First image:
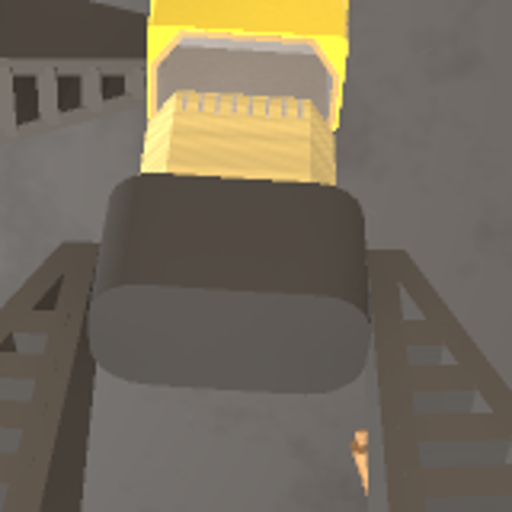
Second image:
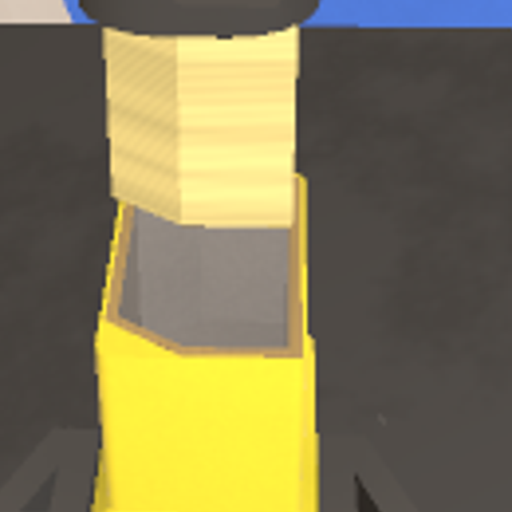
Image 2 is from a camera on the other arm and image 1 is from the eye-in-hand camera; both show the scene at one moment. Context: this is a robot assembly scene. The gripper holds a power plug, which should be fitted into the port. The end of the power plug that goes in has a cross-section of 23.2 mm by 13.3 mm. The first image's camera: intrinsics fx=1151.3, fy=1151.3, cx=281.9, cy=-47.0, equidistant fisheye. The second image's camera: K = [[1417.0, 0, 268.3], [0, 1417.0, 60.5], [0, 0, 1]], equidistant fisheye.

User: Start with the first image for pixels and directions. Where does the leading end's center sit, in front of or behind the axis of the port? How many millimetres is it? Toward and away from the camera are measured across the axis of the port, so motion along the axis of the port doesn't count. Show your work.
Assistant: The first image: leading end at (240, 135), port at (244, 81)
The second image: leading end at (207, 142), port at (208, 256)
Let g be the gap along the axis, d the offset away from the first image's camera, and s the offset to the right in the first image
s ≈ -0.1 mm
In the first image it looks 6.8 mm out along the axis: 0.61 g + 0.79 d = 6.8
In the second image it looks 9.0 mm out along the axis: 0.8 g - 0.03 d + 0.59 s = 9.0
Solving: g = 11.3 mm, d = -0.1 mm
So: in front, 0.1 mm
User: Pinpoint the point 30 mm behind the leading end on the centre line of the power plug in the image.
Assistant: (229, 316)
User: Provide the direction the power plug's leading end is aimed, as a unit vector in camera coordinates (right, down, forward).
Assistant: [0.01, -0.52, 0.86]
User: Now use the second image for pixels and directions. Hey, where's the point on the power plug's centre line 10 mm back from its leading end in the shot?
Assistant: (206, 29)
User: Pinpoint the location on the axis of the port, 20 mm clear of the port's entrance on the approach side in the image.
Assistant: (206, 43)
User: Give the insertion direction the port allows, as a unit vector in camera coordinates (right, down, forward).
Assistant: [-0.02, 0.88, 0.48]
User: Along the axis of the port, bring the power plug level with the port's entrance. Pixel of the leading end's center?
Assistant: (208, 257)
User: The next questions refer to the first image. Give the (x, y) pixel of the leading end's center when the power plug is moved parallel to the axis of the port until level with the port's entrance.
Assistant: (243, 81)
